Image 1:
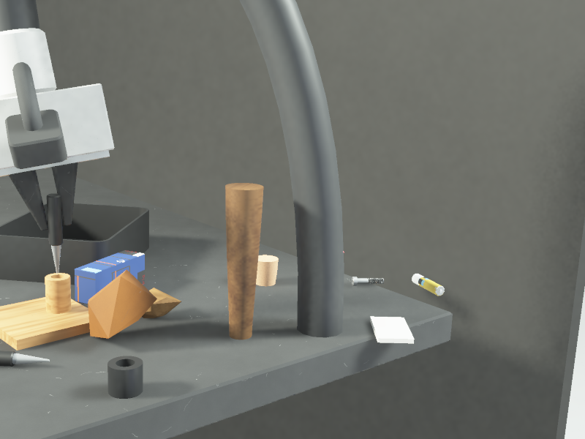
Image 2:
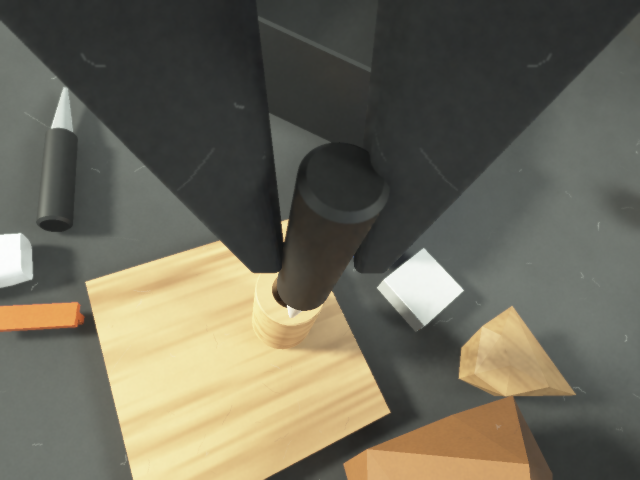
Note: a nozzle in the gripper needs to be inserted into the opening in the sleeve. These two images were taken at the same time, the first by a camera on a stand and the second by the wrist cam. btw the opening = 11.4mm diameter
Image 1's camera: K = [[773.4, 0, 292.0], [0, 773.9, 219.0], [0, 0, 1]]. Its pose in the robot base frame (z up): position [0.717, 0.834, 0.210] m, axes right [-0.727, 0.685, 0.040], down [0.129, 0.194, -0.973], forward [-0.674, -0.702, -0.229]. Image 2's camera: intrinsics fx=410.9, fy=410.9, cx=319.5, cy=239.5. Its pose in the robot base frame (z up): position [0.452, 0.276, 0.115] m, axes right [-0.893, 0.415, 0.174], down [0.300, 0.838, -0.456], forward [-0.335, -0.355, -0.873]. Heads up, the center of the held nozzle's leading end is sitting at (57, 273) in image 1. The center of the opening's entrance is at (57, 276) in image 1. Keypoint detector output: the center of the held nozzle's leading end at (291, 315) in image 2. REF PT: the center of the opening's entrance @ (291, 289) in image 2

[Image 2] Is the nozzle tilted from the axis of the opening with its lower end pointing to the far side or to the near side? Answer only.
far side
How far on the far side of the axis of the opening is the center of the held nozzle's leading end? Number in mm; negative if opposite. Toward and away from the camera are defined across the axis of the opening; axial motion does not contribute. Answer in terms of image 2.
-9
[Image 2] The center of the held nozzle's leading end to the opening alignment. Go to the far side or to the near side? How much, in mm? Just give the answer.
9 mm to the far side
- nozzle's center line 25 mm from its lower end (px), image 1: (56, 245)
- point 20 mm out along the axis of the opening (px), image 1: (57, 253)
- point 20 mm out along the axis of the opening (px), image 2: (300, 261)
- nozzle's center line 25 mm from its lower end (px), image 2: (302, 287)
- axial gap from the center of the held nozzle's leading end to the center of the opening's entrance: 6 mm
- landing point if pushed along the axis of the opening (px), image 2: (289, 321)
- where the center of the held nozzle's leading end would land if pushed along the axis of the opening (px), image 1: (57, 279)
